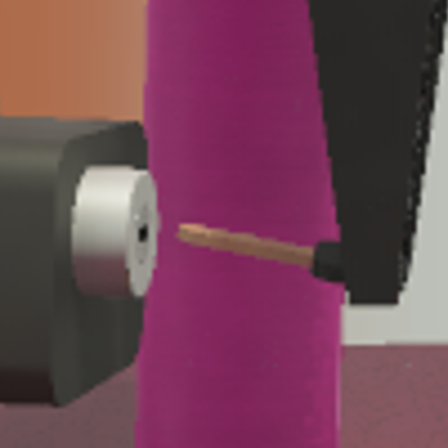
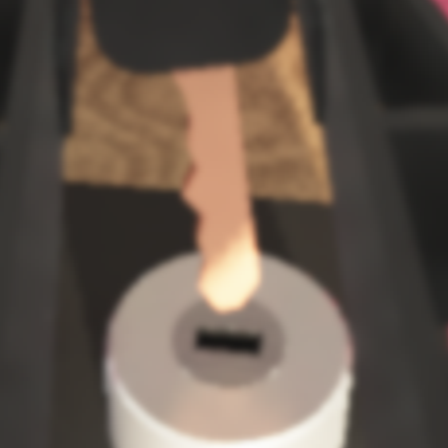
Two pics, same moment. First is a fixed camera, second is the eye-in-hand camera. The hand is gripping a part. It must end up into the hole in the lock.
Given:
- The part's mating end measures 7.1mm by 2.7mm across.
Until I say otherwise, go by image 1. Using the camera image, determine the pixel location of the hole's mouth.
[143, 233]

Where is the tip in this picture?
[178, 230]

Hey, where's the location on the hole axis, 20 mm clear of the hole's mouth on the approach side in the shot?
[234, 237]

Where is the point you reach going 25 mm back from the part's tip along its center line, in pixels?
[293, 253]

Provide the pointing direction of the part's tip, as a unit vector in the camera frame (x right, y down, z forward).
[-0.97, -0.20, -0.11]

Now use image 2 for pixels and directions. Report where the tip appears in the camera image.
[227, 299]

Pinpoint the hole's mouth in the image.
[228, 340]

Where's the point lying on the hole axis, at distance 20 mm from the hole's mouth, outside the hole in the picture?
[232, 209]

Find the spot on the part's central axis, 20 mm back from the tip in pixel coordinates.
[208, 140]

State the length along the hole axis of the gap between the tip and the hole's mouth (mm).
7.8

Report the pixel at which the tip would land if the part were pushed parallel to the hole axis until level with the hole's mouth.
[226, 348]

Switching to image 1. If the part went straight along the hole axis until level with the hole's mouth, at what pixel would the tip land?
[143, 228]

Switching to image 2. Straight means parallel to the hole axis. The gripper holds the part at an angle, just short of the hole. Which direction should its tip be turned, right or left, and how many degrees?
Left, 8 degrees

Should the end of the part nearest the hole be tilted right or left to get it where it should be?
left

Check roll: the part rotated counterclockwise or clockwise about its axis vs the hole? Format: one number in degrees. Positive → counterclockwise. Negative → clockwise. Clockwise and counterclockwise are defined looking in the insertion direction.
8

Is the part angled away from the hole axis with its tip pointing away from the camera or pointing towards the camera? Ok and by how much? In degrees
11° towards

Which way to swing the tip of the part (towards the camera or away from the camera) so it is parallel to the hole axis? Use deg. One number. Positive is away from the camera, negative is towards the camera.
11
